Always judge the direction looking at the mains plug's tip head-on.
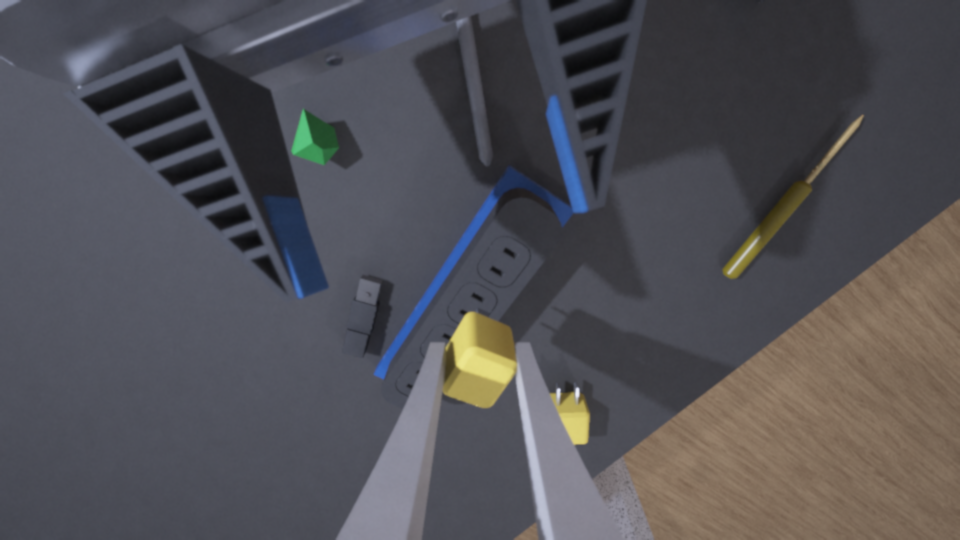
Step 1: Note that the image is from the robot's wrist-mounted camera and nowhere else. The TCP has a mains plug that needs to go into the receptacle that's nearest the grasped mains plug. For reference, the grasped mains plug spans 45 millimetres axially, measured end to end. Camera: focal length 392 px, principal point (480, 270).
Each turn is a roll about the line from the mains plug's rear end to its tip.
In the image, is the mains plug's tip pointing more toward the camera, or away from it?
away

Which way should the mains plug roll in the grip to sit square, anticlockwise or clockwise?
clockwise
